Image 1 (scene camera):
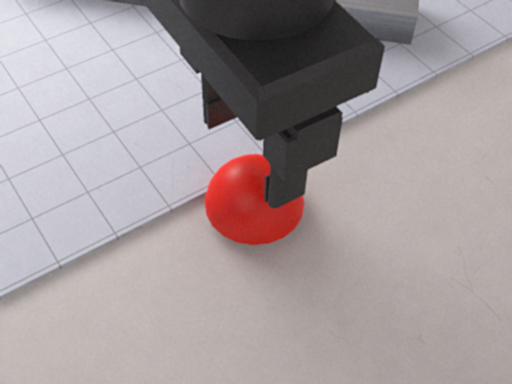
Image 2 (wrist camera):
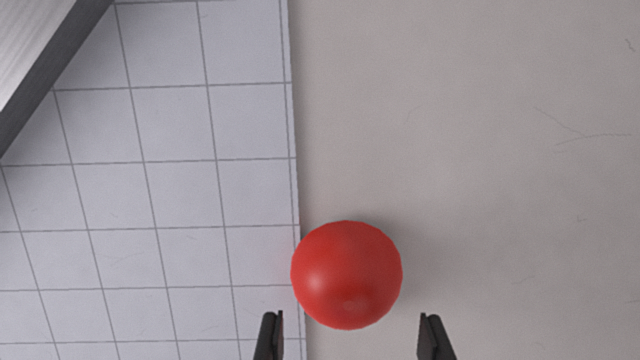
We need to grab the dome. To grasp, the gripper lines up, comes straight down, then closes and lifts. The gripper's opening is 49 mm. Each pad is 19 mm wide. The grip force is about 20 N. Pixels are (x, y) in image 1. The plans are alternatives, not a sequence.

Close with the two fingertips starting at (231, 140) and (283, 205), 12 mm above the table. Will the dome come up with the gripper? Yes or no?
No

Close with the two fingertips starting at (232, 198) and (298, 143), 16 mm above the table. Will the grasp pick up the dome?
No.
